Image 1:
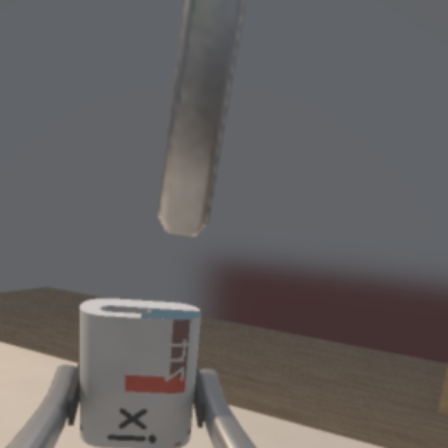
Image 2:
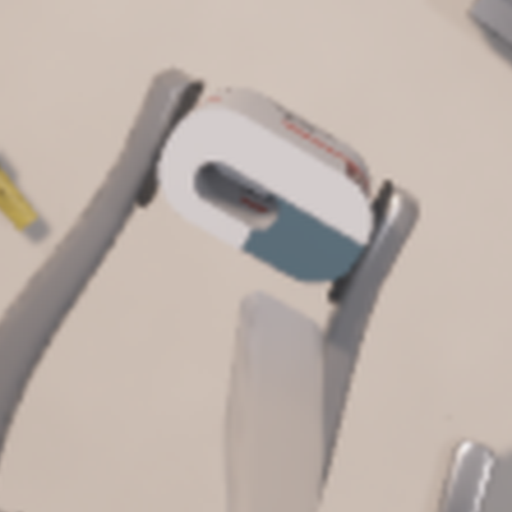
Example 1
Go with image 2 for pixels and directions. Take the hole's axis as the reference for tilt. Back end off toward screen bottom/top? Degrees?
Toward screen bottom, 6°
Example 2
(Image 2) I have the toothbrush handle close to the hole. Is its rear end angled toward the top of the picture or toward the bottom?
Bottom
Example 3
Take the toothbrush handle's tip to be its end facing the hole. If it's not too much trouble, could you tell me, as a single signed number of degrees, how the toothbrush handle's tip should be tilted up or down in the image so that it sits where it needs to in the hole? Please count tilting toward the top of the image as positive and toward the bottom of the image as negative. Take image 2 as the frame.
-6°
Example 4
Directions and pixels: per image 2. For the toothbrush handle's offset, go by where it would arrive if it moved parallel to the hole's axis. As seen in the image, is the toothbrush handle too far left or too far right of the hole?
Too far right
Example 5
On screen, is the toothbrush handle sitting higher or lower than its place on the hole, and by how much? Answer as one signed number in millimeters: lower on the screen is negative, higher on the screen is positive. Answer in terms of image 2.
-15 mm
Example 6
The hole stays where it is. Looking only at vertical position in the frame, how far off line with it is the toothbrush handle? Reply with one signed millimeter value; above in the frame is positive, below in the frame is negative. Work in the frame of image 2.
-15 mm
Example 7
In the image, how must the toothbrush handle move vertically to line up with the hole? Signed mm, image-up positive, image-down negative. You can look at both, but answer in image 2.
+15 mm
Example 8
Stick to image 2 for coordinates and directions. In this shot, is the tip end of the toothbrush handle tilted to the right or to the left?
It's tilted to the left.
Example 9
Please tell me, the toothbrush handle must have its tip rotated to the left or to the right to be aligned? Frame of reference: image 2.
To the right.
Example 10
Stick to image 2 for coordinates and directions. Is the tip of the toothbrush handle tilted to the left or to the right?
The tip is tilted to the left.
